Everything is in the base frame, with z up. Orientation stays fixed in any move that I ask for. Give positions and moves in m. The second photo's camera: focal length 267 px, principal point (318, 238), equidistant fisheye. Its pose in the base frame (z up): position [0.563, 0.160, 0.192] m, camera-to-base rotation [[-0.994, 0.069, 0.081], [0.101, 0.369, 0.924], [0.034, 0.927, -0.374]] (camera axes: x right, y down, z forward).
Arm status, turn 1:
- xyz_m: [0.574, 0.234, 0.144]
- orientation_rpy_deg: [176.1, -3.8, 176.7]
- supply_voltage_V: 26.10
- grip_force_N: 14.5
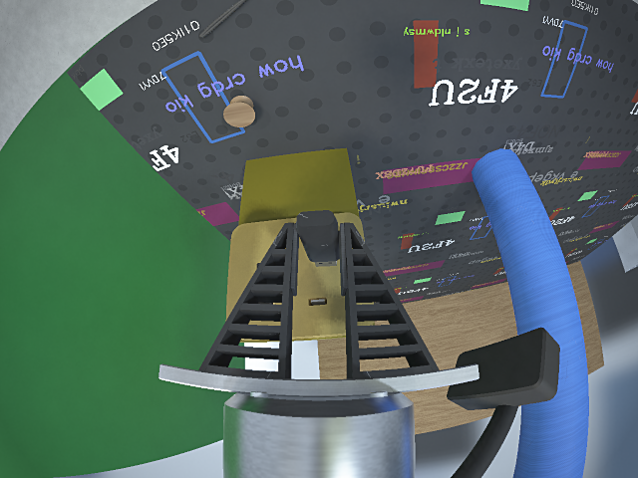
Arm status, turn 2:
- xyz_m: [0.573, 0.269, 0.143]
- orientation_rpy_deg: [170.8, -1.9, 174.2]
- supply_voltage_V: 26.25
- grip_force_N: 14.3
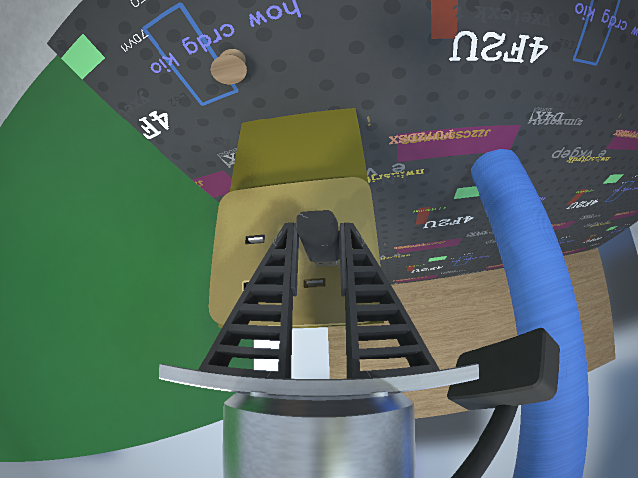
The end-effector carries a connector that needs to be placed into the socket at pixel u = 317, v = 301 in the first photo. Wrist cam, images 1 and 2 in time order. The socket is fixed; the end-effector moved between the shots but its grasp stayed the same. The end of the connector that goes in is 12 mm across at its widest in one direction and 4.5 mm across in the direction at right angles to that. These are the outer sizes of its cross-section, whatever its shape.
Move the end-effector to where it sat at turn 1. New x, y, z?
[0.574, 0.234, 0.144]
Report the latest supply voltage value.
26.25 V
